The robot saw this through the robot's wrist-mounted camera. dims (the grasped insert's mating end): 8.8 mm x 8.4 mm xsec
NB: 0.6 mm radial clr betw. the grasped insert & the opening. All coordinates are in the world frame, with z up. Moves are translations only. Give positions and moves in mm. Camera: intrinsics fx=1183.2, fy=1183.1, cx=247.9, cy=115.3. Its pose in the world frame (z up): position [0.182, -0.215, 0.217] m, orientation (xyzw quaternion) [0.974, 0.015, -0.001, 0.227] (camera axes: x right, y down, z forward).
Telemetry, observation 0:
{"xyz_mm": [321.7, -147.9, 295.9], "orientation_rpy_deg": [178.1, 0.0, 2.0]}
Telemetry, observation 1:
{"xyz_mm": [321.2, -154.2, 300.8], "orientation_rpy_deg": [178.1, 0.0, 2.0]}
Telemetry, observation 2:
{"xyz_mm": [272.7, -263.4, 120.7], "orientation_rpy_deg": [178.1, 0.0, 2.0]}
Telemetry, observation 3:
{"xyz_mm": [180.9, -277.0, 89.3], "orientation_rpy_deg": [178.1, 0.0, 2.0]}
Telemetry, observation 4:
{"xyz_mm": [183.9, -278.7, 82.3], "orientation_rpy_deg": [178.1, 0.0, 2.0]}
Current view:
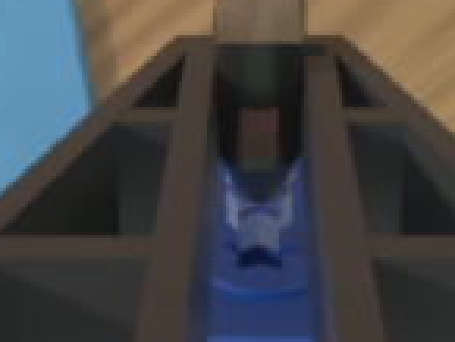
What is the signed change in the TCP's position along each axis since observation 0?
[-137.8, -130.8, -213.6]
